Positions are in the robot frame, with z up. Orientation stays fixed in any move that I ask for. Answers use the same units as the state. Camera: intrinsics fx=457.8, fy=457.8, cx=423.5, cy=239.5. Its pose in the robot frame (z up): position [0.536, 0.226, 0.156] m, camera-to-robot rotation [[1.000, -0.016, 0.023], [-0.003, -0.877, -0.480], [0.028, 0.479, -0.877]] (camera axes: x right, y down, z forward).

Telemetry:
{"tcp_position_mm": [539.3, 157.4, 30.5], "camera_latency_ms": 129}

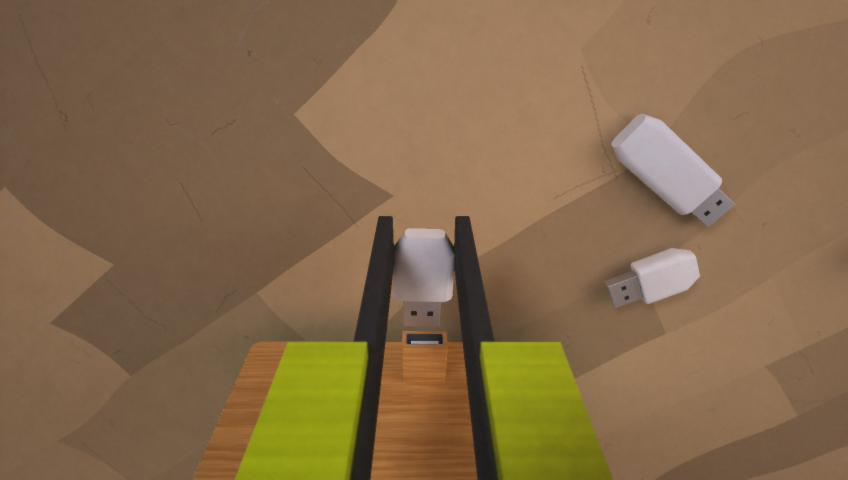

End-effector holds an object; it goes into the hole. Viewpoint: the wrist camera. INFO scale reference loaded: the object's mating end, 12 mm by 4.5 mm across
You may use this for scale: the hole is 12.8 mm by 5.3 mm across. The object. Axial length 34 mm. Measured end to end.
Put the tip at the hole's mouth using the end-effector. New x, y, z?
[540.4, 147.6, 27.5]
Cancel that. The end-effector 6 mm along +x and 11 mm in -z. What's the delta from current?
[6.0, 0.0, -11.0]
